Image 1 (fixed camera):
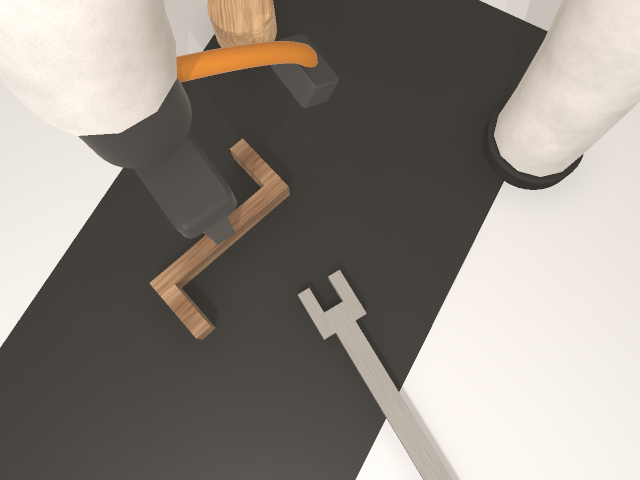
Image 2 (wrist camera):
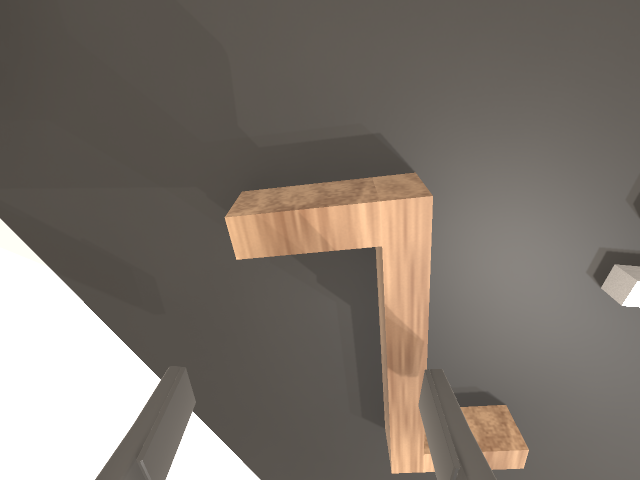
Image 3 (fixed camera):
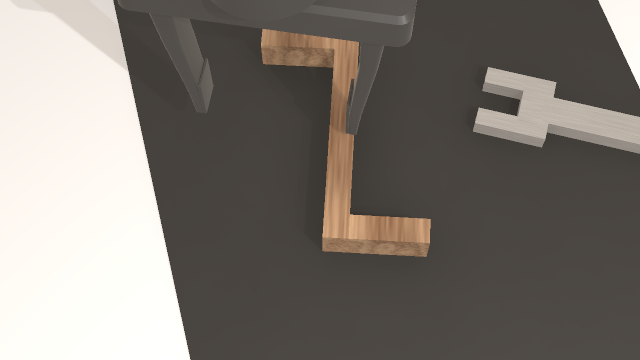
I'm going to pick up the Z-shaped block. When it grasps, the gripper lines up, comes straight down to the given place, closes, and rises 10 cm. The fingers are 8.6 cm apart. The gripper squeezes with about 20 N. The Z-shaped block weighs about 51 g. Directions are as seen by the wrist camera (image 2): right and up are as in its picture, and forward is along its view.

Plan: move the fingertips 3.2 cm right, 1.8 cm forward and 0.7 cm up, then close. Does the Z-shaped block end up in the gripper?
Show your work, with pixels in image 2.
Open fingertips: [282, 349] and [484, 351]
Their height above the table: 1.2 cm
Way in: clear.
The fingers overlap it by 1.1 cm from their tips.
Width at the pads: 1.6 cm
Once gripped, the pads press on it head-on.
Weight: about 51 g
Center of mass: [401, 348], 0.1 cm horizontally from the middle of where it's gripped
The pads can hold that.
Answer: Yes.

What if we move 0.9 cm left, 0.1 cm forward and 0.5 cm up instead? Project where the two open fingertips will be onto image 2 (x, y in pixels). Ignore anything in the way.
[168, 369] and [396, 372]

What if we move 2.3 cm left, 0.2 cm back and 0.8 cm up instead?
[128, 364] and [359, 366]

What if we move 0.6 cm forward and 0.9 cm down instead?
[198, 400] and [417, 403]

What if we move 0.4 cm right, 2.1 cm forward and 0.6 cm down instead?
[217, 378] and [414, 380]

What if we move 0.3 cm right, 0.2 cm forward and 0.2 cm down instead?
[202, 387] and [429, 390]
